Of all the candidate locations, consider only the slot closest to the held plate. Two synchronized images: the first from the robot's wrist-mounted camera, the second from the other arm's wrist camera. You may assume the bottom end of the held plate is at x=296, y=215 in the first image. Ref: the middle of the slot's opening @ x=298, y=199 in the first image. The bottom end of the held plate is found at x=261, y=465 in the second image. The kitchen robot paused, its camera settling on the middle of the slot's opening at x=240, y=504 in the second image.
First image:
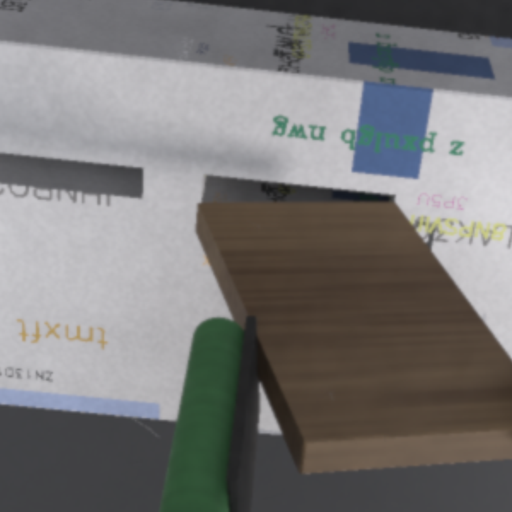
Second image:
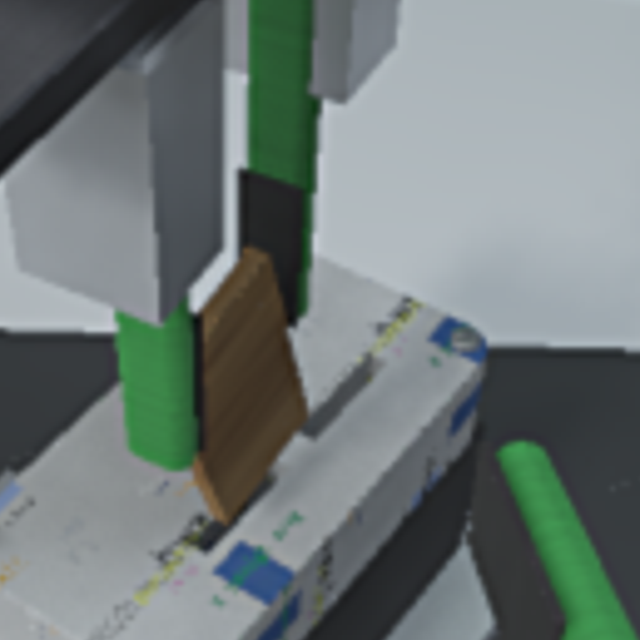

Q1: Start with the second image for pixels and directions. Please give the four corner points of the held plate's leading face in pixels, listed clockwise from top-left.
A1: x=293, y=405, x=311, y=415, x=228, y=525, x=210, y=515
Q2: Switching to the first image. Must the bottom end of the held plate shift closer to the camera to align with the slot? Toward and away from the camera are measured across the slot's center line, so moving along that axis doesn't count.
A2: no
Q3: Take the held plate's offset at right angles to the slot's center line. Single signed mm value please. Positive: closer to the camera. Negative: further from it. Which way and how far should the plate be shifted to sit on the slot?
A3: -4
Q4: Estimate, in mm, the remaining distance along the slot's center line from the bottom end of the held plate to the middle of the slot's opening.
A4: 14 mm
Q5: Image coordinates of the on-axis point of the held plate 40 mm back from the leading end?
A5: x=400, y=392
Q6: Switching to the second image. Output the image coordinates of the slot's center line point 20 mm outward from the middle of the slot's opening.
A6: x=240, y=433
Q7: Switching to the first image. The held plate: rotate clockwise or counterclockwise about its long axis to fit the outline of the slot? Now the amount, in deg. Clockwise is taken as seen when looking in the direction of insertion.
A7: counterclockwise, 1 deg
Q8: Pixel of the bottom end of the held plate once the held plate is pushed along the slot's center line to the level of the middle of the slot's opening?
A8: x=299, y=169
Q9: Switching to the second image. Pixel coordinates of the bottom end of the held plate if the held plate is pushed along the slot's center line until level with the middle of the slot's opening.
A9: x=260, y=514
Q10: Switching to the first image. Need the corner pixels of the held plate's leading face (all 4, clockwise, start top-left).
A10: x=197, y=201, x=394, y=201, x=390, y=228, x=194, y=230
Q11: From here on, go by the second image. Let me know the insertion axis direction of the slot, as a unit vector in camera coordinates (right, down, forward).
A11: [0.07, 0.61, 0.79]
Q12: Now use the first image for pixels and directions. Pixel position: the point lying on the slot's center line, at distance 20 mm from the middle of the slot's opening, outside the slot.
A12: x=293, y=268
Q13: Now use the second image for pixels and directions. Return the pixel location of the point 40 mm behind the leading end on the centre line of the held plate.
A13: x=220, y=348
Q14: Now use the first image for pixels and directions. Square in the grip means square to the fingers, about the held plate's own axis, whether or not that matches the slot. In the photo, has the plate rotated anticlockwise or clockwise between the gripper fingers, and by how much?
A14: It has rotated 8° clockwise between the fingers.
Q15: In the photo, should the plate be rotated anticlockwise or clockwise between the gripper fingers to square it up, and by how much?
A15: It should be rotated 8° anticlockwise between the fingers.
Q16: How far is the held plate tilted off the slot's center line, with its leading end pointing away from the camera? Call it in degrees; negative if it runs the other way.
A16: -1
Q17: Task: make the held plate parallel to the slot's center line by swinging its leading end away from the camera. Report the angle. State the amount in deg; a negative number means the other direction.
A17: 1
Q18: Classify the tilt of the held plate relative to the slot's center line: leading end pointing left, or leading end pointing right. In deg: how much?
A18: left, 17 deg
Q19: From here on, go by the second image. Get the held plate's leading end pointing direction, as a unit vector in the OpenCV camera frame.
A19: [0.24, 0.40, 0.88]
